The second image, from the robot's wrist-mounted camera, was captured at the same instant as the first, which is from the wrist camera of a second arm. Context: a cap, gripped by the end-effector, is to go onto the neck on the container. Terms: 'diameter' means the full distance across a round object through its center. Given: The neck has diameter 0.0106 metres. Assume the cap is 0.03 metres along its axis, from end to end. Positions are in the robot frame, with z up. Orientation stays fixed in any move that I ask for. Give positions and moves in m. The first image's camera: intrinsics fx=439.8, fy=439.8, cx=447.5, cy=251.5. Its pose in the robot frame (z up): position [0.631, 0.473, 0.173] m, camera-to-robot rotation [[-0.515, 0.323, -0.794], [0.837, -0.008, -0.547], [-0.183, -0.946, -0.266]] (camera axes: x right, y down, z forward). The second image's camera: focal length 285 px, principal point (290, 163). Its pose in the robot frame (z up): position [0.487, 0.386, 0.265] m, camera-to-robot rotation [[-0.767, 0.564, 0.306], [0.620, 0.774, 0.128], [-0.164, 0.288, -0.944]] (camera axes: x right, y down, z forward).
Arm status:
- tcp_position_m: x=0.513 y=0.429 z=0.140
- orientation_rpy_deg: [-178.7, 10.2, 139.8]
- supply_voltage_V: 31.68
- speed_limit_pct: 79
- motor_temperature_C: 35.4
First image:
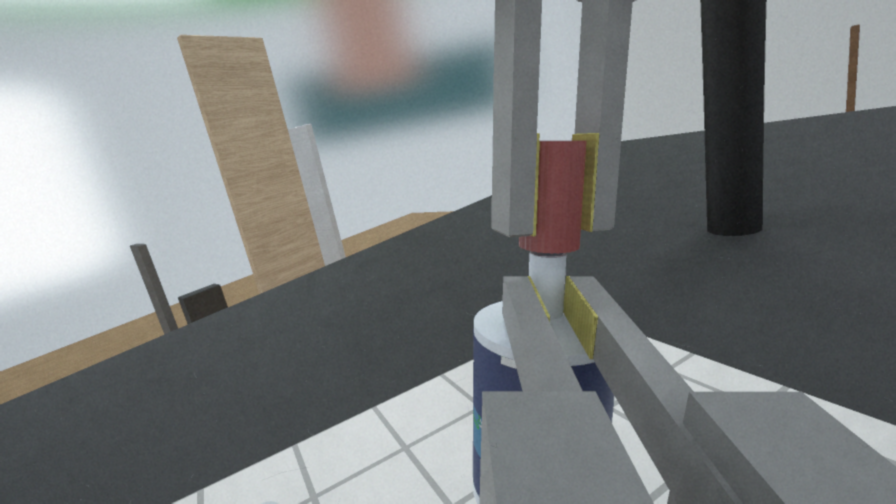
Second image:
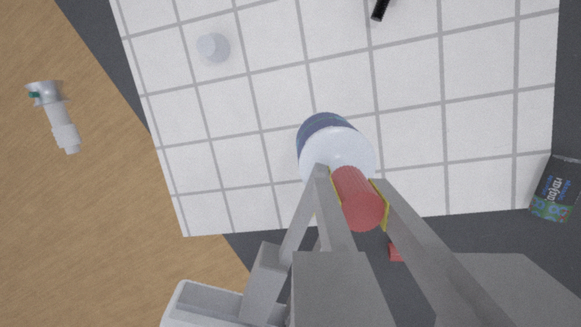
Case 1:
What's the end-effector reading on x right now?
0.513 m
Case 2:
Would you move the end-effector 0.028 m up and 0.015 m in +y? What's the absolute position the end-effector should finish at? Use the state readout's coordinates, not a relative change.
x=0.513 y=0.444 z=0.168
